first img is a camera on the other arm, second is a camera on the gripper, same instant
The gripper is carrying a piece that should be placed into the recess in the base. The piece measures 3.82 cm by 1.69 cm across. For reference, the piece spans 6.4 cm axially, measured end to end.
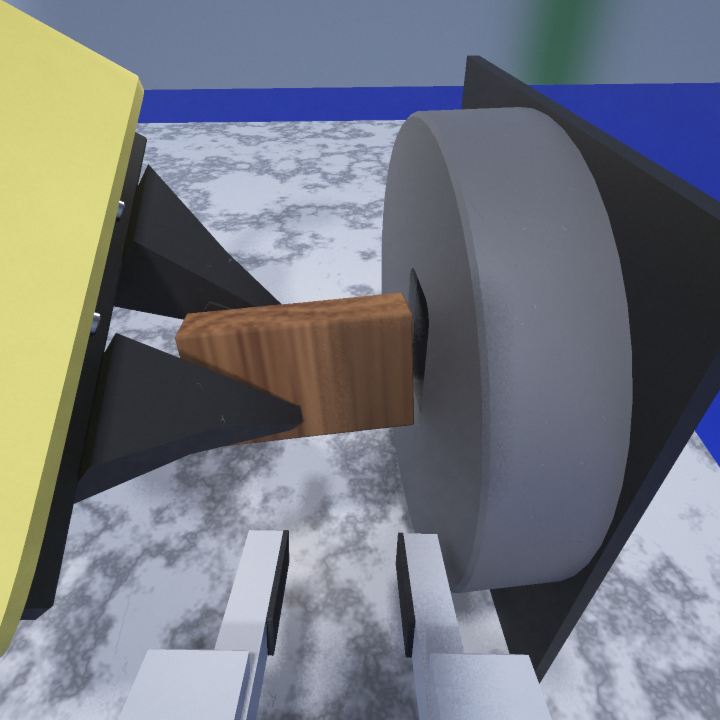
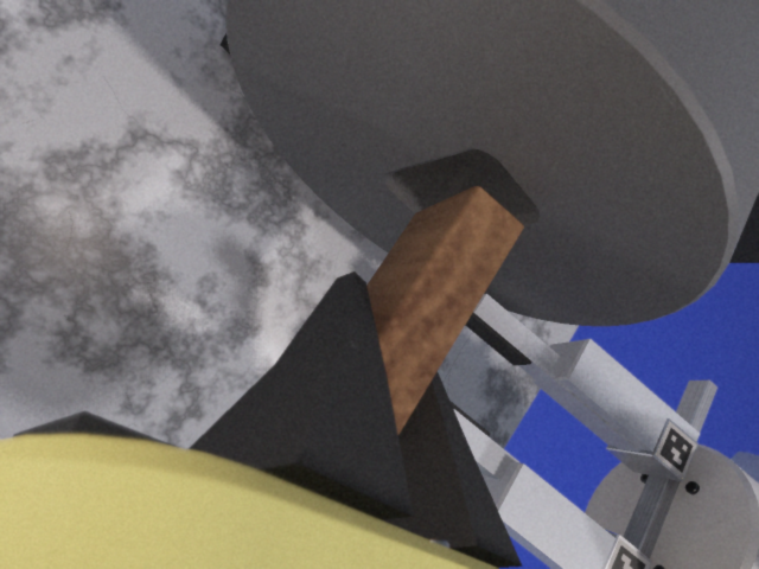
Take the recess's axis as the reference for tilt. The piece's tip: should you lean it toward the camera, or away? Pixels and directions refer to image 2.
away
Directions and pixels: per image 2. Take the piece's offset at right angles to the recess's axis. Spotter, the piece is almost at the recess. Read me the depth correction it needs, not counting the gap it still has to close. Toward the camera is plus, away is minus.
+1.7 mm
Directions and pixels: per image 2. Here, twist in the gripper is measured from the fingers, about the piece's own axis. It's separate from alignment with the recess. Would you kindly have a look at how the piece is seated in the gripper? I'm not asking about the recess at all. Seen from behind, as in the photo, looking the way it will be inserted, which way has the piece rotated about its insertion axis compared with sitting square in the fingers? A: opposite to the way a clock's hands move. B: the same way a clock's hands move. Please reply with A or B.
A
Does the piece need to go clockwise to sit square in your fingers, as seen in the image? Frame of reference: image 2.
Yes
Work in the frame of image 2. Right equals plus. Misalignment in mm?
6.0 mm
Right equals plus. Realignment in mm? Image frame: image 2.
-6.0 mm
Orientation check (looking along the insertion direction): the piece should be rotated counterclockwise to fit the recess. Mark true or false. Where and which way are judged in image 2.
False
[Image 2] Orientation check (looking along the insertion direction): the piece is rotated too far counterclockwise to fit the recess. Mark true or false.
True
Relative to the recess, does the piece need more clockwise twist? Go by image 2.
Yes.
